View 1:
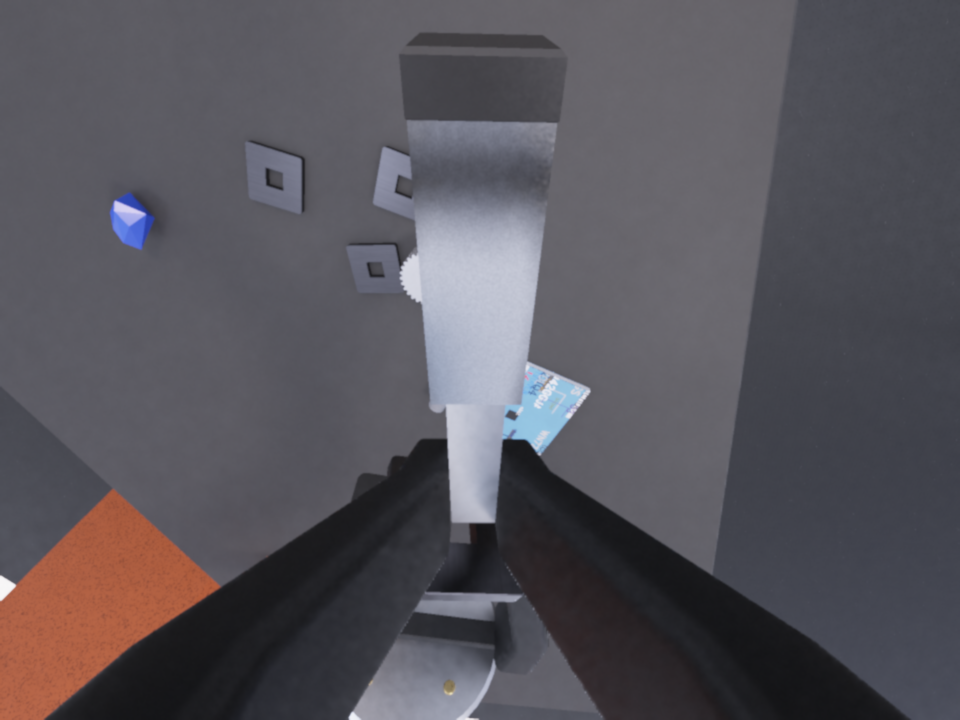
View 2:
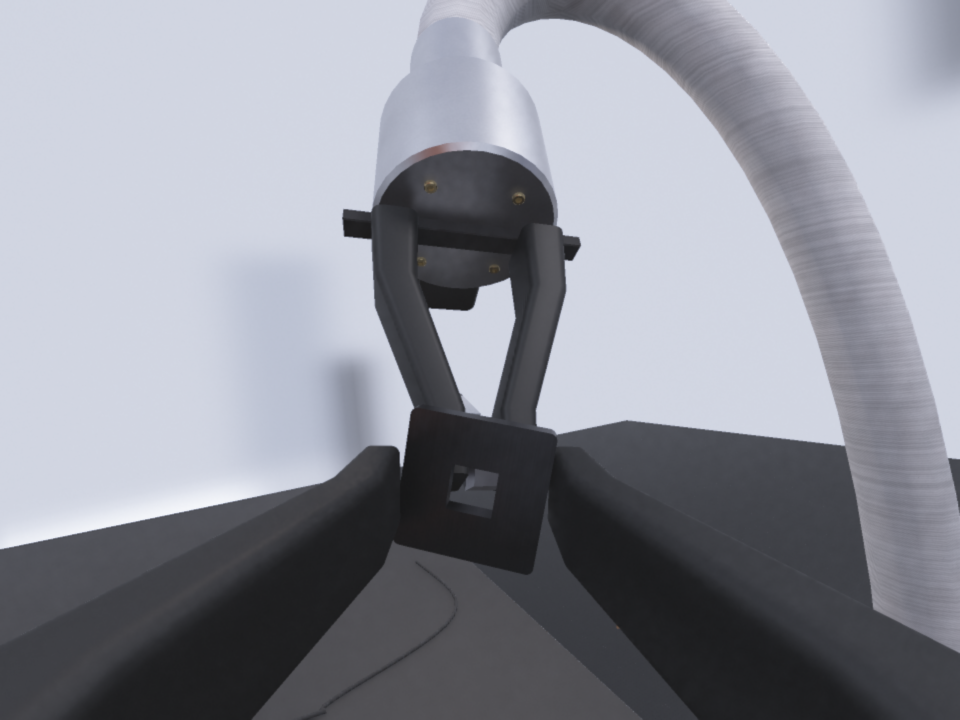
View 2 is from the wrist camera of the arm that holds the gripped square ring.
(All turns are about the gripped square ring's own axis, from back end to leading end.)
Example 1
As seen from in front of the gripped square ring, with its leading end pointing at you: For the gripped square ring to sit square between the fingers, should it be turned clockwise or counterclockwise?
clockwise
